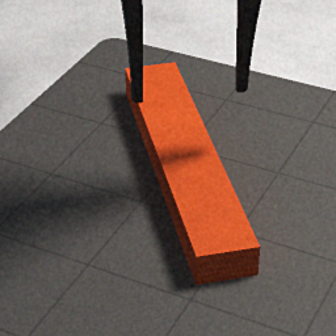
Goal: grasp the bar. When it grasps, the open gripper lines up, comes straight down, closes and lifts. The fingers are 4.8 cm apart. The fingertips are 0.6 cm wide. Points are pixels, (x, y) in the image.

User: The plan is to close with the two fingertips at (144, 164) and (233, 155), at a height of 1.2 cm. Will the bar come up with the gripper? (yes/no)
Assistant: yes
